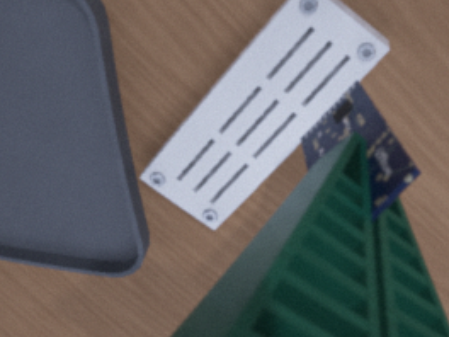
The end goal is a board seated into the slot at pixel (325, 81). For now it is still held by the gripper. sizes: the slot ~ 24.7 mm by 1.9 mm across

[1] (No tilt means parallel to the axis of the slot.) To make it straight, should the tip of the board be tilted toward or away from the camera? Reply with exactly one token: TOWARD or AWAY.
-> TOWARD
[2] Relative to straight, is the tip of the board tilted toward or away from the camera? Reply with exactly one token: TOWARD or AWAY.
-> AWAY
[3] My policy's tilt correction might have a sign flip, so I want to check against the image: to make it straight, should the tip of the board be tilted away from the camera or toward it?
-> The tip should be tilted toward the camera.
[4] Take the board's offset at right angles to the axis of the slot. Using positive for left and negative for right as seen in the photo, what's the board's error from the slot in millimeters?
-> -2.2 mm
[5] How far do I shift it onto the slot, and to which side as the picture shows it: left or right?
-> 2.2 mm to the left
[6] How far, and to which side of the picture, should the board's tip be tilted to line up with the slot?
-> 8° to the right
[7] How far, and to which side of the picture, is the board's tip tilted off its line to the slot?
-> 8° to the left
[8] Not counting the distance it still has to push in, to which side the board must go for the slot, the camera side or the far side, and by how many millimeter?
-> To the far side, 3.9 mm.
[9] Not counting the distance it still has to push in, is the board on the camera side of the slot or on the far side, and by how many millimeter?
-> On the camera side, 3.9 mm.
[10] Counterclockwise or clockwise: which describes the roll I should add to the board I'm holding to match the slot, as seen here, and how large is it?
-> Counterclockwise, 4°.
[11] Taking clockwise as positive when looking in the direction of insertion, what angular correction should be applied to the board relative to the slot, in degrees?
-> -4°
